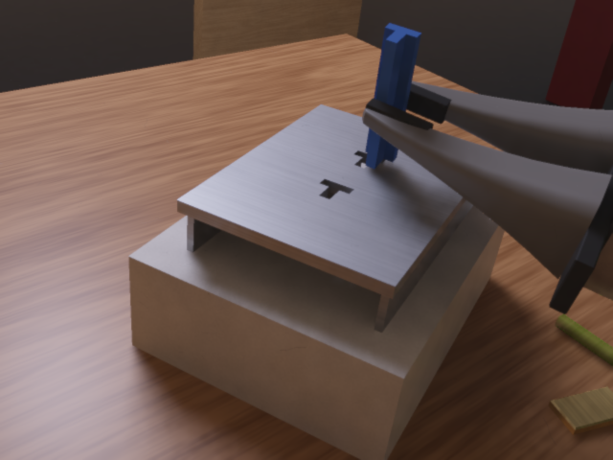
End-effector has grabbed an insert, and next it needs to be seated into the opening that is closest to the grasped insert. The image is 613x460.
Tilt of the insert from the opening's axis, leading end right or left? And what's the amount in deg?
0 deg

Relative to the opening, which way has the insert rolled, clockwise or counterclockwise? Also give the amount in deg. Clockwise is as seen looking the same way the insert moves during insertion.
0 deg

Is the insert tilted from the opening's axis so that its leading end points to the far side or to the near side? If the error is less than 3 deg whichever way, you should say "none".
Far side

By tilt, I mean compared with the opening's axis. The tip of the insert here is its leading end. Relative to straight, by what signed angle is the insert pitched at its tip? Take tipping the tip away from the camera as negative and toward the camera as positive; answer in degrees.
-9°

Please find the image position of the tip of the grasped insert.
(376, 159)

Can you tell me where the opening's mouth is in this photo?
(365, 160)

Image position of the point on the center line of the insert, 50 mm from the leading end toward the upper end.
(395, 50)

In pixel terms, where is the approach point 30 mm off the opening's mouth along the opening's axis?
(376, 93)

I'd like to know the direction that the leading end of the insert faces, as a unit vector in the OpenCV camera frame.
[-0.07, 0.74, 0.67]

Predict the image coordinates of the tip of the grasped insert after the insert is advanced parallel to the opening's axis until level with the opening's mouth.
(375, 164)
